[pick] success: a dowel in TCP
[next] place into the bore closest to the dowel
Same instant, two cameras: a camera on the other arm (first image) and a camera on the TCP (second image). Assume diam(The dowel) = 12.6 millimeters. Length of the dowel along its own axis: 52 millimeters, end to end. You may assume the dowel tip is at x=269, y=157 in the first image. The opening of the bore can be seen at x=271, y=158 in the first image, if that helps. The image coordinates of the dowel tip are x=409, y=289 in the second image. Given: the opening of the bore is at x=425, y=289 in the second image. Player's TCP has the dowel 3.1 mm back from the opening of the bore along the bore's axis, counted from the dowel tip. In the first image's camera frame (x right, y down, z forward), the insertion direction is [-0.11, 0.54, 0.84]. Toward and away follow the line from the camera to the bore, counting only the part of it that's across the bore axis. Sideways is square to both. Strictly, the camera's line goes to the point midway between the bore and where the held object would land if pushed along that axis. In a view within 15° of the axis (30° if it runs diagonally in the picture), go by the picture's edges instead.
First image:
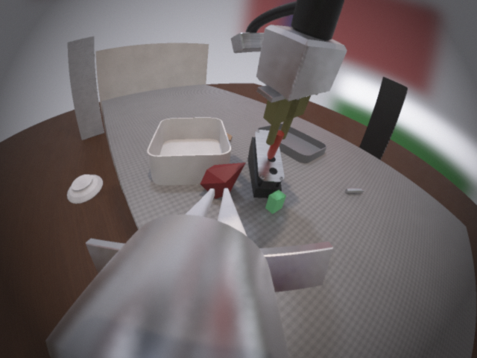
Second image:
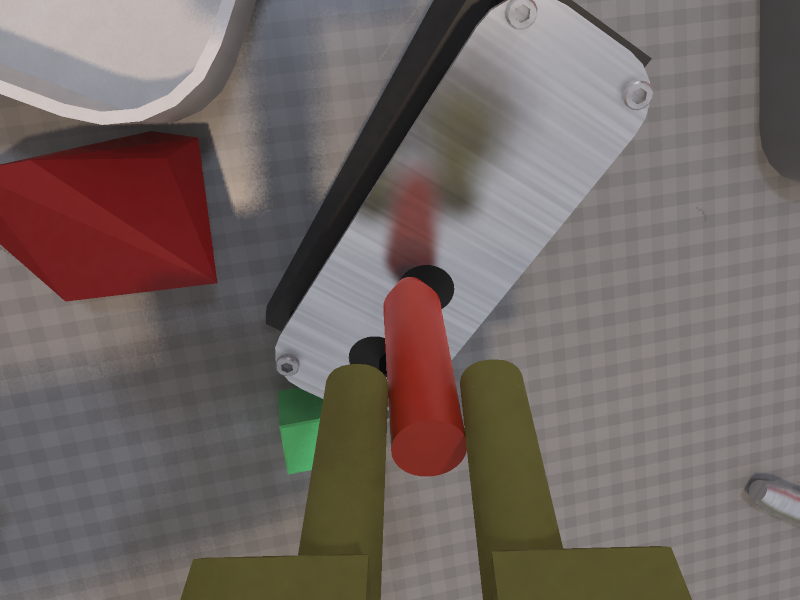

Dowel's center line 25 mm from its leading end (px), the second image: x=417, y=353
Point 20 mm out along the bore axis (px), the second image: x=429, y=338
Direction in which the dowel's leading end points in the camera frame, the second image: [-0.05, -0.52, 0.85]
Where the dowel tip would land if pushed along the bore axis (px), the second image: x=409, y=282
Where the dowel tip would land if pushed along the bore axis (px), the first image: x=269, y=158
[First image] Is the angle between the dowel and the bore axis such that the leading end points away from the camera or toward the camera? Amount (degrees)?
Toward, 3 degrees
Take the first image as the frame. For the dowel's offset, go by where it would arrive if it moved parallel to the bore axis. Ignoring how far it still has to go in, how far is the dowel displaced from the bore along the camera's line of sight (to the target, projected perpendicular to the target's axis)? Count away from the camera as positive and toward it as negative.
-2.0 mm
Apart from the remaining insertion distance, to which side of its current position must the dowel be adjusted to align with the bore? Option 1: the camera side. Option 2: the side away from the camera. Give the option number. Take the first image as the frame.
2
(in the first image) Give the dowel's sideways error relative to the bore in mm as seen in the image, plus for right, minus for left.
-3.8 mm
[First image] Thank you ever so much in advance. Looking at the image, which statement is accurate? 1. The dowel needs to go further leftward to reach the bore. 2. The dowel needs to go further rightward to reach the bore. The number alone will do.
2
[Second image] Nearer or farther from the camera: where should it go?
farther
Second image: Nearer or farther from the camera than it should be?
nearer
